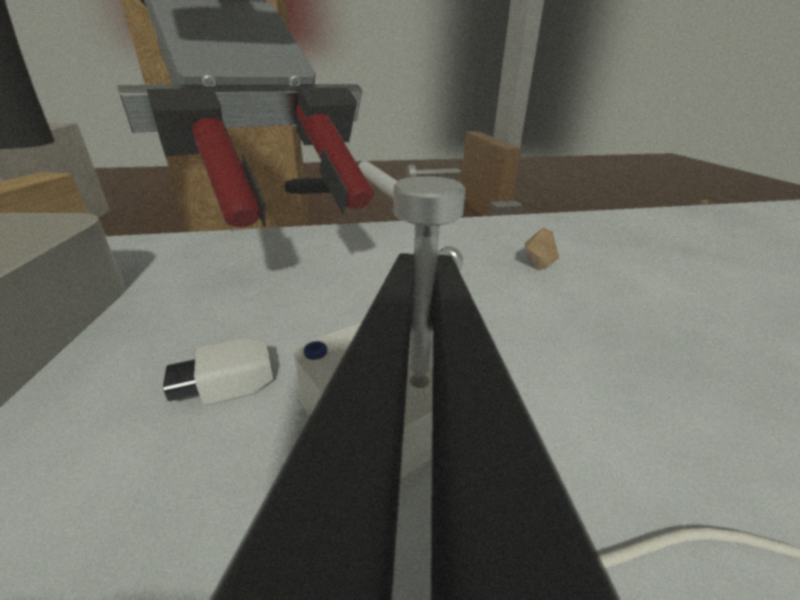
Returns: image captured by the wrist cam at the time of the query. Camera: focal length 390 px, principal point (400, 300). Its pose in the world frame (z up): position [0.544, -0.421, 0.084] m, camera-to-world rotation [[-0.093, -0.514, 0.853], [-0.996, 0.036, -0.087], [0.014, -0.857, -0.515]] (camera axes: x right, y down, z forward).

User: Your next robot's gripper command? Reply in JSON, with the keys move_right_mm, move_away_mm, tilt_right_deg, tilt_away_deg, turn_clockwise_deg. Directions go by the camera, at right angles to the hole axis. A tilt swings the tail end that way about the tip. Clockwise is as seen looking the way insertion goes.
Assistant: {"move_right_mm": 0.1, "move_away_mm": 0.0, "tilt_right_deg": 0, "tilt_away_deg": 0, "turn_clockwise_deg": 0}
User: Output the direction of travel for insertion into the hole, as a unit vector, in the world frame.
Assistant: [0.00, 0.00, -1.00]
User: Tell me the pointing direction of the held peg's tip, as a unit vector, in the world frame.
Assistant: [0.00, 0.00, -1.00]
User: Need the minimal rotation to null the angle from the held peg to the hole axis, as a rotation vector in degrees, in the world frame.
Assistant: [0, 0, 0]
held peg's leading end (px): (419, 376)
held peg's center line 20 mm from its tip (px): (422, 307)
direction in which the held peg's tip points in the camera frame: [-0.01, 0.86, 0.52]
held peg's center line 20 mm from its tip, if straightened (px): (422, 307)
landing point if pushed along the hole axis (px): (419, 380)
